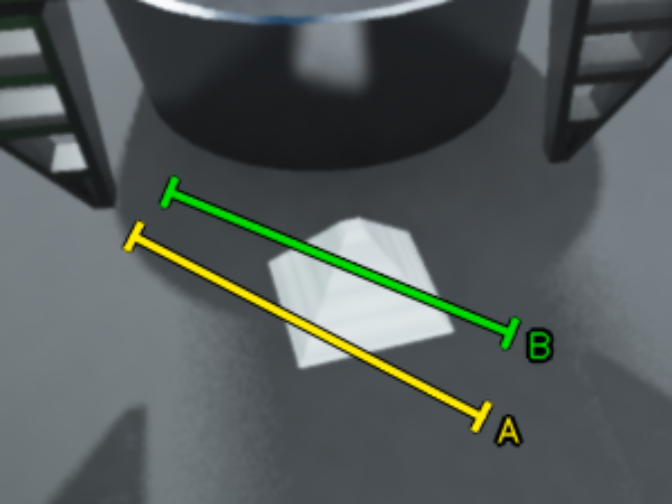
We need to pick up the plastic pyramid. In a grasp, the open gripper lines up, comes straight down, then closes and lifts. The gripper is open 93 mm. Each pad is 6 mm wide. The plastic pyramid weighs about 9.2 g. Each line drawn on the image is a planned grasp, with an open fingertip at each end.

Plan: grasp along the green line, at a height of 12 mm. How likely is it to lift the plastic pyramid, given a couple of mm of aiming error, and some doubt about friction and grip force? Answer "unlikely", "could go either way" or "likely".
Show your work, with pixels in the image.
Open fingertips: (169, 192) and (510, 333)
Way in: clear.
The fingers overlap it by 9 mm from their tips.
They meet a corner or a slope.
That's too steep for friction to hold.
Answer: unlikely
